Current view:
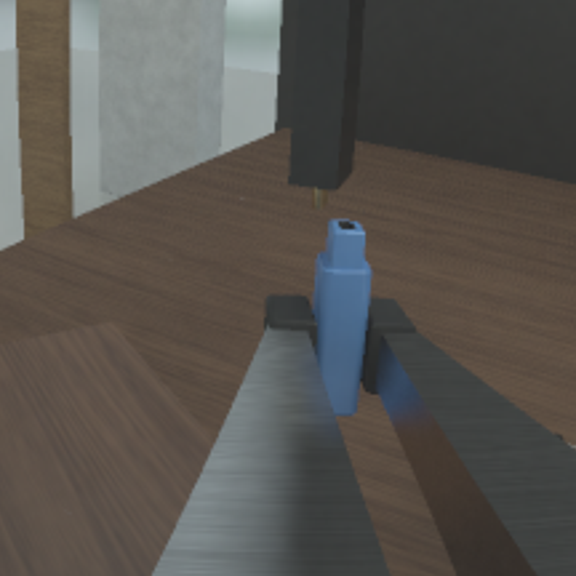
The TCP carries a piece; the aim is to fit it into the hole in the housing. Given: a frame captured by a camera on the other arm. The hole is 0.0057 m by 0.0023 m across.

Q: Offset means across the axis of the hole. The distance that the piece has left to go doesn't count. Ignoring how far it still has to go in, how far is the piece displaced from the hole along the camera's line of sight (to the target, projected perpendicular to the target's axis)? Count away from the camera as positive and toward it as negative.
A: +10 mm
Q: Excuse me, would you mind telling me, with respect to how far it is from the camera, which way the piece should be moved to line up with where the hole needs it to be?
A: Nearer the camera
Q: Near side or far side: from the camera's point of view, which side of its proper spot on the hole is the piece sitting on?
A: Far side
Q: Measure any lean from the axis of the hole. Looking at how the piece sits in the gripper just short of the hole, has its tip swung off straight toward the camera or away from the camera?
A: Its tip has swung 7° away from the camera.
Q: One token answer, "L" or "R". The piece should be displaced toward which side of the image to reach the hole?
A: R
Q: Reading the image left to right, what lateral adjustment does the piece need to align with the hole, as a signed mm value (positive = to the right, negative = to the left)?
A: +5 mm
